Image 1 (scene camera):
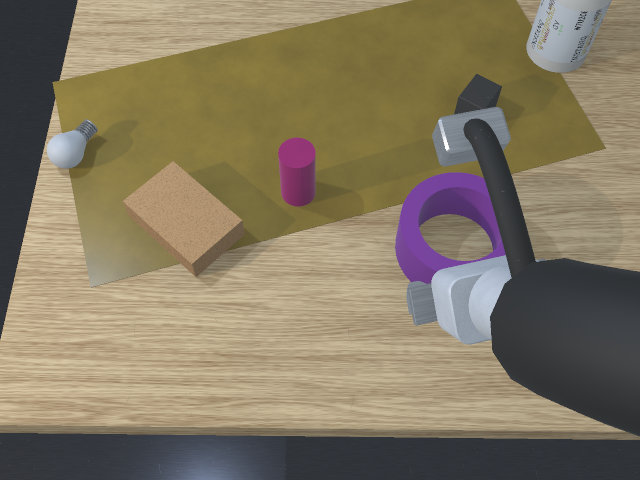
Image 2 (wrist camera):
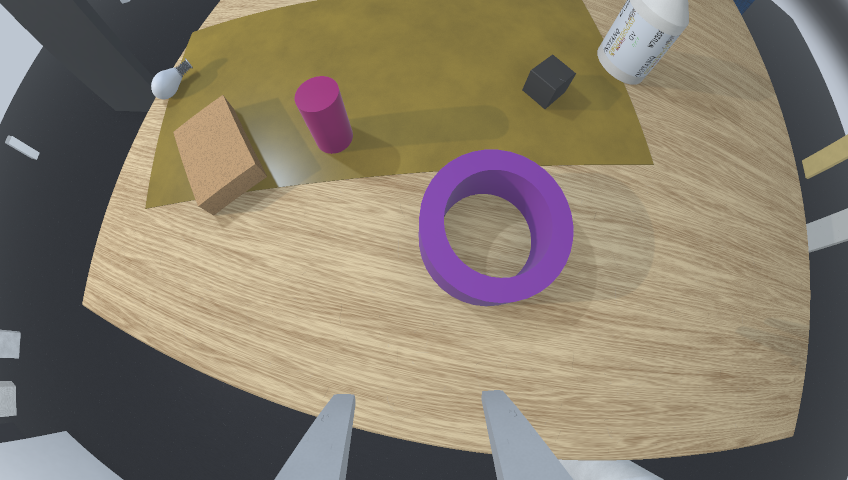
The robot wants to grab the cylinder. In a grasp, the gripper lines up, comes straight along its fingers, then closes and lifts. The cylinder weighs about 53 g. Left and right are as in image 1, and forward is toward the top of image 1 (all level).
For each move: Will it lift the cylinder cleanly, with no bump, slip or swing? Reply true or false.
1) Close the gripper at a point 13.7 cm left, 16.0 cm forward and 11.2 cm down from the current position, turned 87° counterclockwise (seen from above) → true
